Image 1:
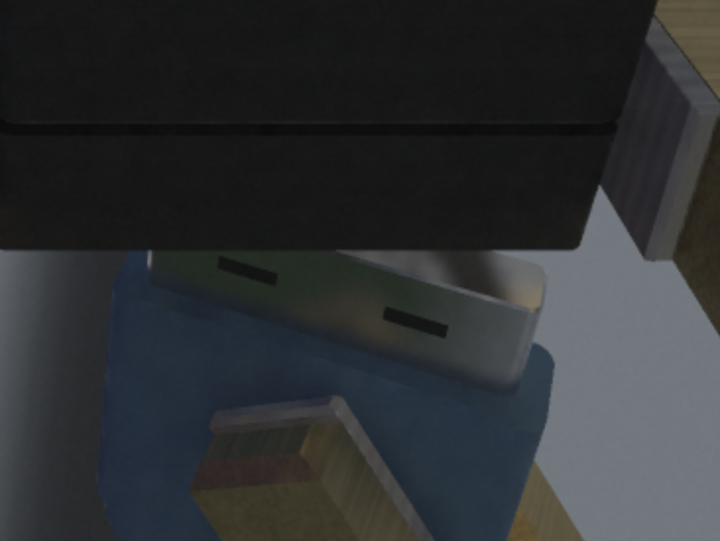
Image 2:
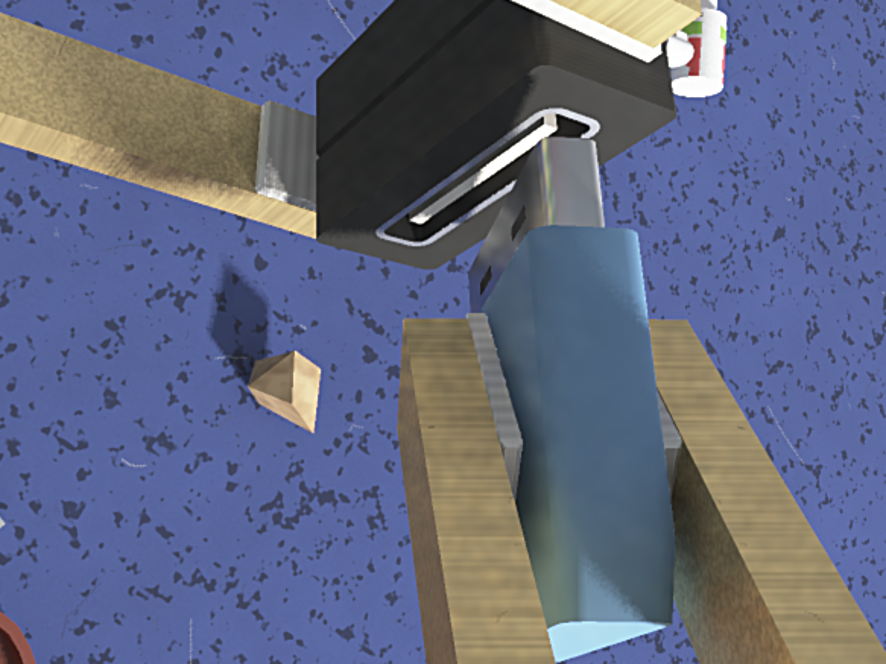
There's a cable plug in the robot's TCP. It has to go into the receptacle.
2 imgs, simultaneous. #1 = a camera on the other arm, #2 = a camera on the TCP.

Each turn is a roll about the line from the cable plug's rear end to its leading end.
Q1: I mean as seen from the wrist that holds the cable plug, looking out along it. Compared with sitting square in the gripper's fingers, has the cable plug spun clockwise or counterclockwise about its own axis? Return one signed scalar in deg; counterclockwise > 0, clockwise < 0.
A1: -4
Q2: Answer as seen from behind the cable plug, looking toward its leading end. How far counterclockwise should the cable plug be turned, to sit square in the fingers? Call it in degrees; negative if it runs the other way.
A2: 4
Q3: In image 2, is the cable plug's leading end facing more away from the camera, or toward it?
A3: away
